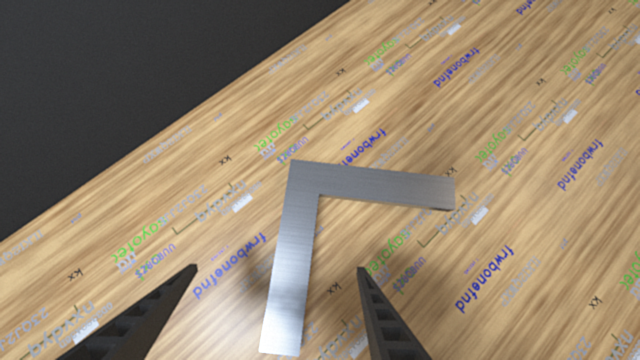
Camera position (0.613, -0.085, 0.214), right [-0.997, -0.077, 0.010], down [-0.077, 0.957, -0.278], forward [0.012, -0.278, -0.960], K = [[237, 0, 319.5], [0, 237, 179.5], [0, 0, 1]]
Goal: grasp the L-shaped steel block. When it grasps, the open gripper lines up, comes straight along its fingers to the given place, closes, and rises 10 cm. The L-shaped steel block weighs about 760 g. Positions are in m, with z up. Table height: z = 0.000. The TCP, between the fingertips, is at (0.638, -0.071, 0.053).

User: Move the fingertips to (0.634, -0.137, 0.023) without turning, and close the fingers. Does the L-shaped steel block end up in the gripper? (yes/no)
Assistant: no

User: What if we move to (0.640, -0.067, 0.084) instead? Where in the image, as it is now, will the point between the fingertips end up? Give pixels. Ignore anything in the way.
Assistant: (263, 281)

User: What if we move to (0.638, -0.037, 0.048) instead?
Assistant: (271, 327)
